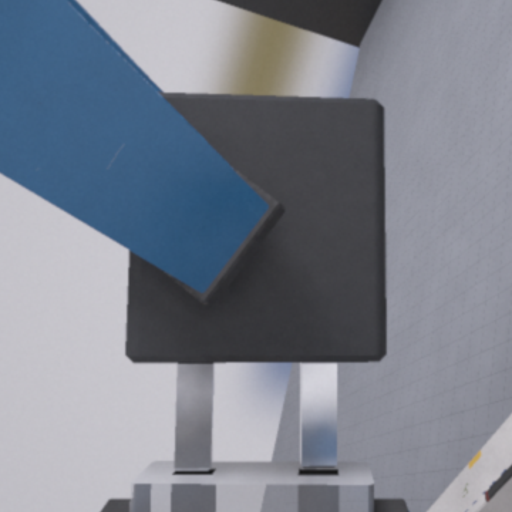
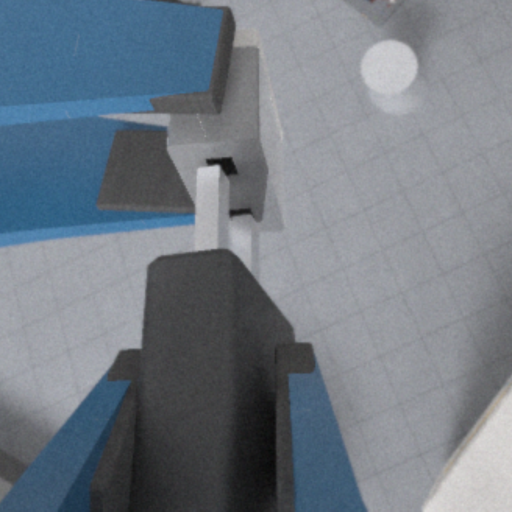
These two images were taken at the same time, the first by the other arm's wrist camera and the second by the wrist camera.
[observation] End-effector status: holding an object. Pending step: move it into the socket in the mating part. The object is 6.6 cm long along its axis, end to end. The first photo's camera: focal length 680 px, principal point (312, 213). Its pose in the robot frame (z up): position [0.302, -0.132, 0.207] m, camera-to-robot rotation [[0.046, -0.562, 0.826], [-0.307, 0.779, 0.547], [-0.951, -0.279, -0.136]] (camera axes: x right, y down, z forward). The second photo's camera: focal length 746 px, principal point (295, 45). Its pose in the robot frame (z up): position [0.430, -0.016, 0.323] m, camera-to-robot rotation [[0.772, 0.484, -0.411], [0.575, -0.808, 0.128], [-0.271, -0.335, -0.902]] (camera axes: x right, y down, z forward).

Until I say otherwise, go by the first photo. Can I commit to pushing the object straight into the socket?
No. Turn the object 6 deg clockwise, as seen from its tail end. Then guide it straight in.
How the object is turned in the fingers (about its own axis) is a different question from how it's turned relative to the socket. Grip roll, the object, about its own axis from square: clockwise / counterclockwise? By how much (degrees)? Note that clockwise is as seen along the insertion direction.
counterclockwise, 13 deg
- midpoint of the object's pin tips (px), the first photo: (256, 467)
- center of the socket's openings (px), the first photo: (256, 472)
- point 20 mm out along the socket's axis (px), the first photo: (257, 357)
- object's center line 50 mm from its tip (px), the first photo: (260, 188)
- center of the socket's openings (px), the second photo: (232, 193)
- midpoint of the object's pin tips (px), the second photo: (230, 197)
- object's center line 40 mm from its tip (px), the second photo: (228, 428)
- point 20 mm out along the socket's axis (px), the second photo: (231, 297)
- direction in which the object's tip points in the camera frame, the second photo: [-0.04, -0.80, 0.59]
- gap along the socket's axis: 0.0009 m
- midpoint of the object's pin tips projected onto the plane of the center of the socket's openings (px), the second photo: (230, 193)
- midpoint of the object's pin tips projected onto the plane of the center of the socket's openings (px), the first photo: (256, 472)
